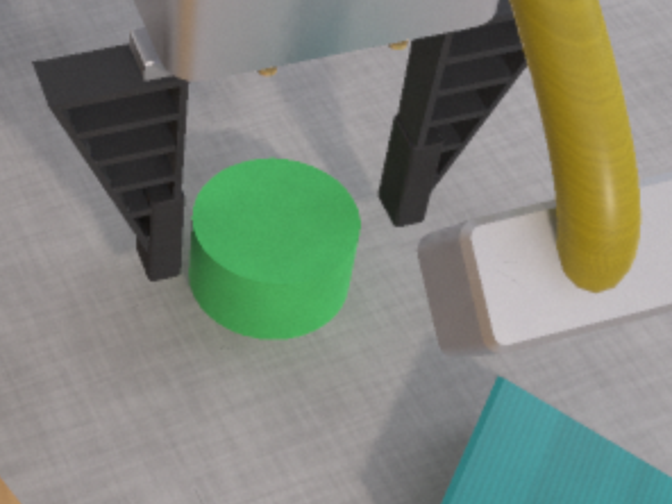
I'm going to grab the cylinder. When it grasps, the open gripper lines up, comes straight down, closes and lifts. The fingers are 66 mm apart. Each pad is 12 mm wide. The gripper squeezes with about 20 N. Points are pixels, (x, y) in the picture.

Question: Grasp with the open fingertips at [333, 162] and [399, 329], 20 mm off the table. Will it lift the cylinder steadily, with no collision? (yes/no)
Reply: no
